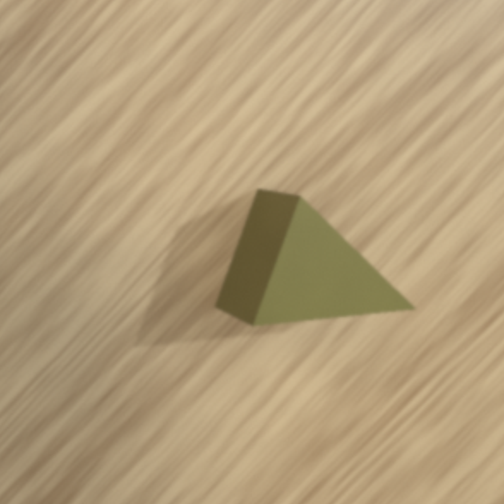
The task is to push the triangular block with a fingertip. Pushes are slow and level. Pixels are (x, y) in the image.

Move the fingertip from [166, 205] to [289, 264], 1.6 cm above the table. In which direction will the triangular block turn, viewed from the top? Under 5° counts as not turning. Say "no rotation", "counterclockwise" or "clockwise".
no rotation
